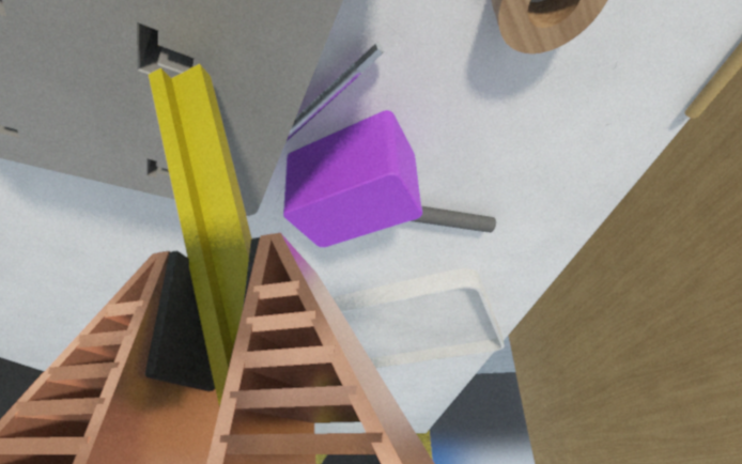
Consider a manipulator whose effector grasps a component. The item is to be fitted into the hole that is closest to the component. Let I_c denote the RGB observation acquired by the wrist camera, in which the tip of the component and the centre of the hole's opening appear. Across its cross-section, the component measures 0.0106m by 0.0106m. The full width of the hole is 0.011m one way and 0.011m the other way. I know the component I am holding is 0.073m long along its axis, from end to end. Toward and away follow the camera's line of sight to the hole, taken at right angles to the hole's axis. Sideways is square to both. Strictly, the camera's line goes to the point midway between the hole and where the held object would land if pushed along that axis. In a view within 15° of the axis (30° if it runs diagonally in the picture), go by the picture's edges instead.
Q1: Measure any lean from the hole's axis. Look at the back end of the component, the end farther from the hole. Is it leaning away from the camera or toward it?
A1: Away
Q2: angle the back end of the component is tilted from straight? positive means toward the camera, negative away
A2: -2°
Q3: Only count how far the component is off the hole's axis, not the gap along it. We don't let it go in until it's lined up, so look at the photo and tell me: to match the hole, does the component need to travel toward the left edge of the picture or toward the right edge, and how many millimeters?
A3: Toward the left edge, 4 mm
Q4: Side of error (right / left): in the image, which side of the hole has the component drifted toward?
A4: Right
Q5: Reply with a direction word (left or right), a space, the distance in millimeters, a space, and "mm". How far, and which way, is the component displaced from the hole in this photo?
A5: right 4 mm
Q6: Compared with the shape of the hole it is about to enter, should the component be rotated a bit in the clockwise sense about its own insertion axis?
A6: Yes
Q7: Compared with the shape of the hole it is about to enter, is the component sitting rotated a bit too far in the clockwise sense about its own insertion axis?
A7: No
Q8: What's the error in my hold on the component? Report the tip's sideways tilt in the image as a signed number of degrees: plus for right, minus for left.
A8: -20°
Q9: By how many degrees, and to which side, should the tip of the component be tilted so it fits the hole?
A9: 20° to the right
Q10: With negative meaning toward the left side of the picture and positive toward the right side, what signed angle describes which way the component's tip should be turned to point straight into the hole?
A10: +20°
